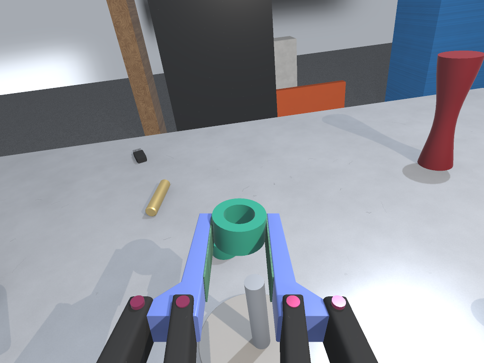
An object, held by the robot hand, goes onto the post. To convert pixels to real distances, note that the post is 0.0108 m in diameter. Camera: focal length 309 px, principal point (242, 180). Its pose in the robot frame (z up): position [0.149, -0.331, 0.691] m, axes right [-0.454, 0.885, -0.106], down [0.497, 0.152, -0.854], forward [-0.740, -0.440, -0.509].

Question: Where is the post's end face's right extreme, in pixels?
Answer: (264, 280)
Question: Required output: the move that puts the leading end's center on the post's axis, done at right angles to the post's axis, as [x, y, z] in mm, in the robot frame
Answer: [-0.2, 5.0, 0.0]
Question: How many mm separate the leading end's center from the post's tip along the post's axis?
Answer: 29.4 mm
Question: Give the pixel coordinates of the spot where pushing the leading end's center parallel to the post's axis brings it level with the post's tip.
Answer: (245, 279)
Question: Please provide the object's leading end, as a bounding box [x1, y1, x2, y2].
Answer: [213, 221, 265, 256]
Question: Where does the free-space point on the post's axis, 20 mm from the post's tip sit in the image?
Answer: (250, 254)
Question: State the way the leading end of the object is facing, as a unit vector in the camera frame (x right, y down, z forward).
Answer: [0.00, 0.85, 0.52]
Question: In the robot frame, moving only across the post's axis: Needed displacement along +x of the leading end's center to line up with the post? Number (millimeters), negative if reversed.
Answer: -0.2
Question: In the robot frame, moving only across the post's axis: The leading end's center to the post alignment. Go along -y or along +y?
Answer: +y
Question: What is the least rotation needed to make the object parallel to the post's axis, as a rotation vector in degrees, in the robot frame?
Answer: [6, 2, 0]
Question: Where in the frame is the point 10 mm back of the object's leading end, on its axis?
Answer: (239, 221)
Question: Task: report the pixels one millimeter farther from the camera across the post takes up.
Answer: 1.5
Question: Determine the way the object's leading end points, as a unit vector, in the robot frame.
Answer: [0.04, -0.10, -0.99]
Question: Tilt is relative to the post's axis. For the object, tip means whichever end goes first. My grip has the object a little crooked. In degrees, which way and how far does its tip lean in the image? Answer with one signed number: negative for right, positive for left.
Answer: 6°
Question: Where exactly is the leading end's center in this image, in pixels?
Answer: (239, 237)
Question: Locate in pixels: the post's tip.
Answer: (254, 281)
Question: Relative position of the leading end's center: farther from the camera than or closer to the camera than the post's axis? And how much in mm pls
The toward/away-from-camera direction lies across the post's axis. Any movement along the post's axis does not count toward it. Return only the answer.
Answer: Farther, 2.4 mm
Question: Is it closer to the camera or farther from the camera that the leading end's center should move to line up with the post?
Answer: Closer
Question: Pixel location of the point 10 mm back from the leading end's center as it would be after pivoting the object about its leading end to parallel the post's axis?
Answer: (237, 221)
